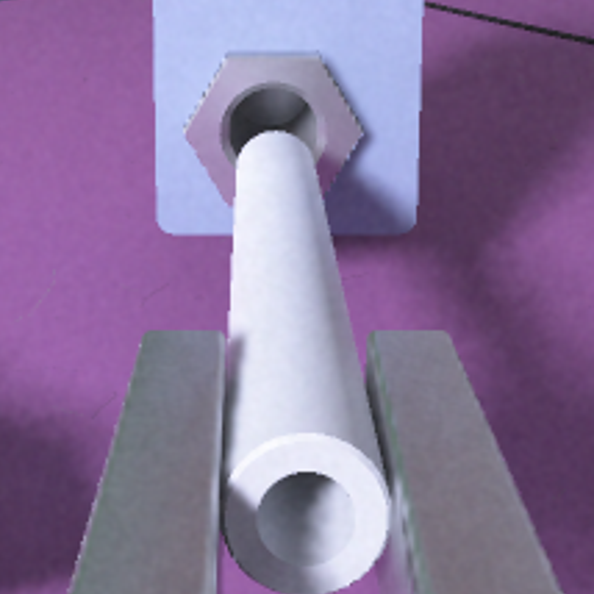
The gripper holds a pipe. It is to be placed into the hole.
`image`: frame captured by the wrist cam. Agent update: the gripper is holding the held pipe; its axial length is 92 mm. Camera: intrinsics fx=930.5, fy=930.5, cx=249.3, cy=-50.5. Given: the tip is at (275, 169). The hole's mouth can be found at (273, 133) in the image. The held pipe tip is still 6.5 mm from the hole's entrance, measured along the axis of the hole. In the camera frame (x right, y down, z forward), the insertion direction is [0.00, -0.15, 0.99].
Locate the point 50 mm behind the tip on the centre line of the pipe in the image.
(286, 292)

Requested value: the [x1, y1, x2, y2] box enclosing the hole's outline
[228, 90, 318, 176]

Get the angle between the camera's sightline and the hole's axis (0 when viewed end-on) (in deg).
20°

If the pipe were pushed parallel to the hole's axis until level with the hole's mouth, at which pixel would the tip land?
(274, 156)

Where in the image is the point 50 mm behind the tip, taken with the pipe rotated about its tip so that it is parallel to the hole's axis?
(286, 323)

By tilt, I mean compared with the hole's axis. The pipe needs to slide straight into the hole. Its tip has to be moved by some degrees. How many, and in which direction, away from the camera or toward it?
5 degrees, toward the camera.

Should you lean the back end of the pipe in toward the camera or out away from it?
away

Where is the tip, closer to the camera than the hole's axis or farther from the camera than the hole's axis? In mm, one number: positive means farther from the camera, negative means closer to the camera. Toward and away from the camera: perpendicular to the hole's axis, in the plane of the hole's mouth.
4.3

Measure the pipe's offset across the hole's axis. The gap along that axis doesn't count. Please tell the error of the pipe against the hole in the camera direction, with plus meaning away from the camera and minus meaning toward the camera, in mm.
+4.3 mm
